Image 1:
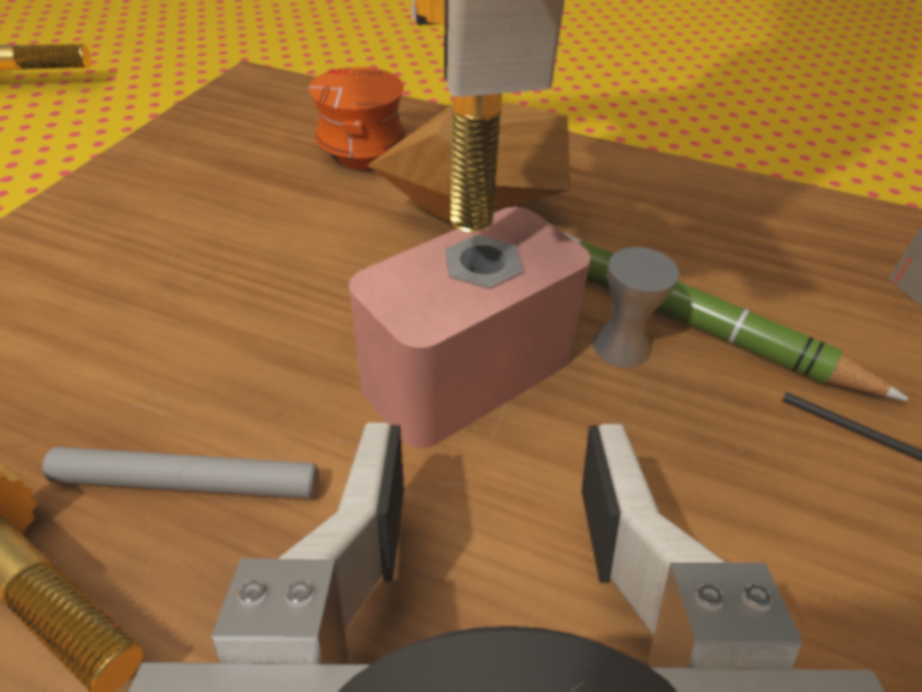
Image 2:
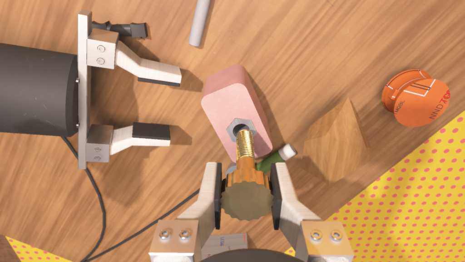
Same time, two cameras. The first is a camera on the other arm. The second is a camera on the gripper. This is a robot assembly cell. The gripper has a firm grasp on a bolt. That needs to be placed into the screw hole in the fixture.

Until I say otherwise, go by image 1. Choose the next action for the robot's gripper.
Move the bolt 3.9 mm to the right and 1.0 mm nearer to the camera. Then guide it straight in.

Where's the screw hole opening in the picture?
(483, 259)

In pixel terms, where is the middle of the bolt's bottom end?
(471, 220)

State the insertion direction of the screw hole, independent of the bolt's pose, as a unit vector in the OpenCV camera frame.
[-0.03, 0.70, 0.72]

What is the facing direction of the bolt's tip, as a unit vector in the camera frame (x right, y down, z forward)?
[-0.03, 0.69, 0.72]

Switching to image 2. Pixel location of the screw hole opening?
(241, 131)

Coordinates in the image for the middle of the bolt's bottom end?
(244, 136)

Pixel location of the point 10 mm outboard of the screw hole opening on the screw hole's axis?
(241, 138)

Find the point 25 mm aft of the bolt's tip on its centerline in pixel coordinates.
(245, 156)

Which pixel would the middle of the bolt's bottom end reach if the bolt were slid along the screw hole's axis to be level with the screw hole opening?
(244, 127)

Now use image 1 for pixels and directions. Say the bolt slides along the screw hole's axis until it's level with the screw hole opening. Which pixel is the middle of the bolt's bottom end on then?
(469, 256)

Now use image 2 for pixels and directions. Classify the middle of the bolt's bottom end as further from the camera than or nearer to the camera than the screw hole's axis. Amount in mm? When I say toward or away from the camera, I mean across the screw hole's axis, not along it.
3.3 mm nearer
